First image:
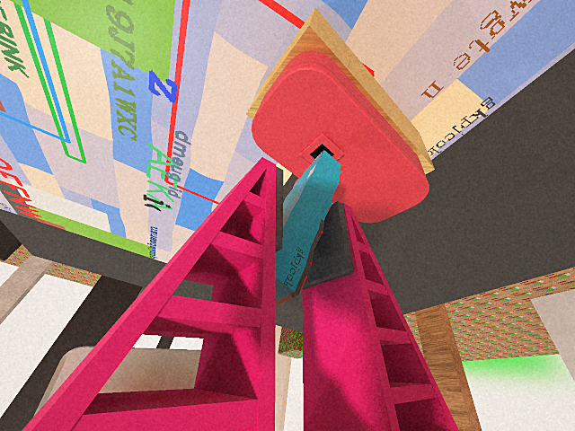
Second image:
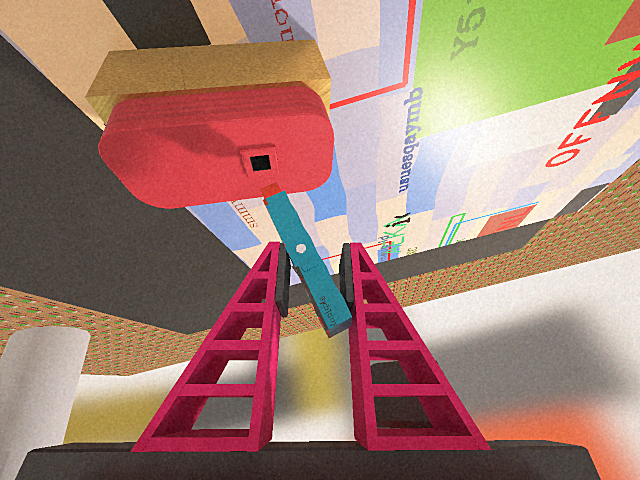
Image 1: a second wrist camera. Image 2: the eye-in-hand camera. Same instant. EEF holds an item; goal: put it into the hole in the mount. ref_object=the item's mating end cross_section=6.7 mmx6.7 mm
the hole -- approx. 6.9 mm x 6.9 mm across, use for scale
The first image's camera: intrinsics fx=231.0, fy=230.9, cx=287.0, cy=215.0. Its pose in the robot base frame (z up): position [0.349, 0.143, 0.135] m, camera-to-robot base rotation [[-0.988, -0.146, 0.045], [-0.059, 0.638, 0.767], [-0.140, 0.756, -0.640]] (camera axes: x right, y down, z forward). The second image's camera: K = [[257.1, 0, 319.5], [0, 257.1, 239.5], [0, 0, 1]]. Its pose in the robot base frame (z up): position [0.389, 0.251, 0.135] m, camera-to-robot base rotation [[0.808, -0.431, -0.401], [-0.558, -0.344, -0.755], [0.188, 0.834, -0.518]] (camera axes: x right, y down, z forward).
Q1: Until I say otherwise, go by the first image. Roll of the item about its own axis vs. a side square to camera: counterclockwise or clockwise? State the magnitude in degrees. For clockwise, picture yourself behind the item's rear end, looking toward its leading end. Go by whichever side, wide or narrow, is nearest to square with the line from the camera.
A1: 17° clockwise

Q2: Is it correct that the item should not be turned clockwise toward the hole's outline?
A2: No

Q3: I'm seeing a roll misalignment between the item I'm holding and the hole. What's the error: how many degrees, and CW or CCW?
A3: 7° CCW

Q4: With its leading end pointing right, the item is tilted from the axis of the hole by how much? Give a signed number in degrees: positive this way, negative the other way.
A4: 10

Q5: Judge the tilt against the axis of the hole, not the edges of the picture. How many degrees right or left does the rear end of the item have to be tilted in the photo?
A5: 10° right.

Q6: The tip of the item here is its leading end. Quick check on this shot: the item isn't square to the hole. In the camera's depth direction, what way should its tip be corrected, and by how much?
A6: Toward the camera, 11°

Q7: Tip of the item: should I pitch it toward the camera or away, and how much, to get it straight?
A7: Toward, 11°

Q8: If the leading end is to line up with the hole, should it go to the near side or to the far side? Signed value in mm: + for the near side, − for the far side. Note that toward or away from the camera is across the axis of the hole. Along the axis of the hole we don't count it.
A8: -4.4

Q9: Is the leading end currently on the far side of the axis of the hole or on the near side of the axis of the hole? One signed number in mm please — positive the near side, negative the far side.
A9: 4.4

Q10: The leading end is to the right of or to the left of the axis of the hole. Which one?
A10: right
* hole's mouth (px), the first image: [321, 154]
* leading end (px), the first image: [324, 162]
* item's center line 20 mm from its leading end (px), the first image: [310, 191]
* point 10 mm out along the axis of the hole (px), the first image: [320, 170]
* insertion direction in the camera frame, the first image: [0.14, -0.76, 0.64]
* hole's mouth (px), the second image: [260, 163]
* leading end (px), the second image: [270, 191]
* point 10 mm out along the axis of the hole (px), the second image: [262, 181]
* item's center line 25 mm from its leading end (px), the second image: [296, 242]
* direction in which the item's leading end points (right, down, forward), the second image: [-0.43, -0.77, 0.46]
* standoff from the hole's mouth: 11.3 mm
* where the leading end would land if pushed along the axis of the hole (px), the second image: [267, 170]
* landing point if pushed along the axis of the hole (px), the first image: [325, 145]

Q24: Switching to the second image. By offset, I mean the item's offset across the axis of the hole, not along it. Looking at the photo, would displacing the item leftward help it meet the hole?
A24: Yes

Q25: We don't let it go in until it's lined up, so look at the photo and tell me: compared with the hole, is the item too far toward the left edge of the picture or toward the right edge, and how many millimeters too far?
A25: Toward the right edge, 2.4 mm
